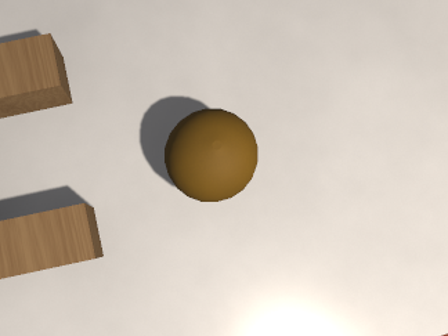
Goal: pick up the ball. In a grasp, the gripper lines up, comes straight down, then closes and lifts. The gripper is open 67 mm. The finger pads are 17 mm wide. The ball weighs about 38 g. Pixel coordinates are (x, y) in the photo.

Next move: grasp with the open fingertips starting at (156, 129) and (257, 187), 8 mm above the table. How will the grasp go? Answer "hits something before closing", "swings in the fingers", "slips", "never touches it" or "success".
success
